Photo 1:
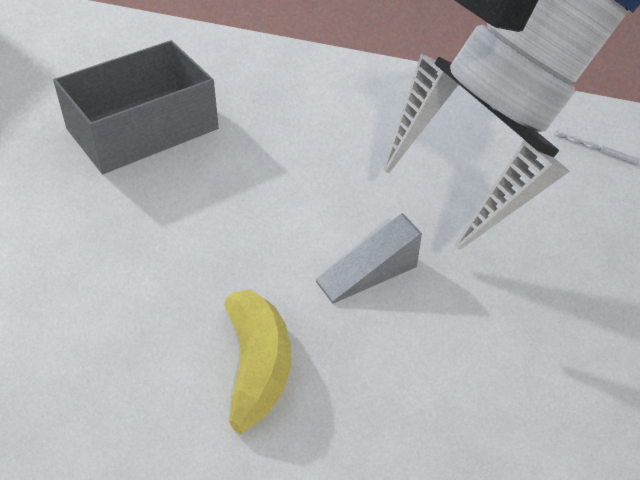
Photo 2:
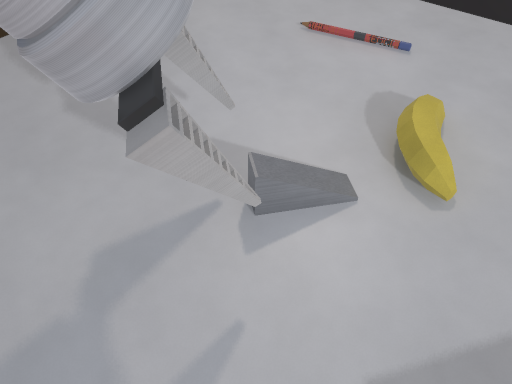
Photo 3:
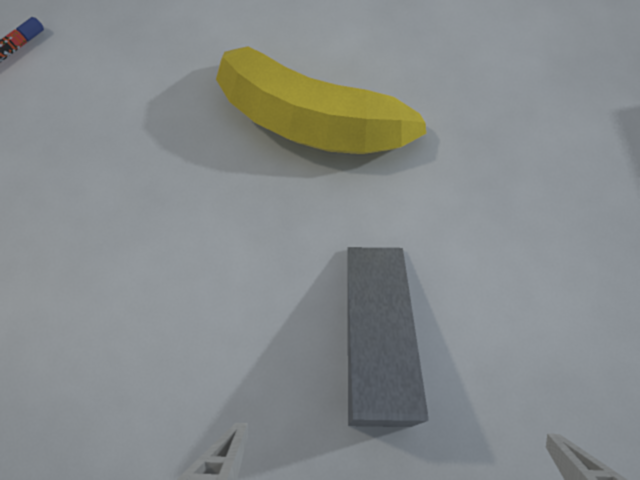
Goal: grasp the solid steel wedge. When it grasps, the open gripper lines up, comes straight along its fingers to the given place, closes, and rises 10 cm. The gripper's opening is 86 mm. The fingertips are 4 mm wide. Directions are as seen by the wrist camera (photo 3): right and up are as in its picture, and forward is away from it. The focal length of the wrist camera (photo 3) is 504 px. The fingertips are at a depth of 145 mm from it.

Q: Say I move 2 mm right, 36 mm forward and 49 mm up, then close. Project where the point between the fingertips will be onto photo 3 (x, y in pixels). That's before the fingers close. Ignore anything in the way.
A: (385, 259)

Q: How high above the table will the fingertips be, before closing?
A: 35 mm

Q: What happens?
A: The fingers miss it, and close on air.
